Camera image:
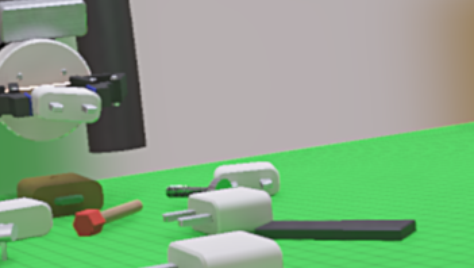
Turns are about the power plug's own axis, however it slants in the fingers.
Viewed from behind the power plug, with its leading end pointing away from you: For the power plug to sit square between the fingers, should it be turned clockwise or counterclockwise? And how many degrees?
10° clockwise
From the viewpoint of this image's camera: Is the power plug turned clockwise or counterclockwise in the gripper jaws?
Clockwise
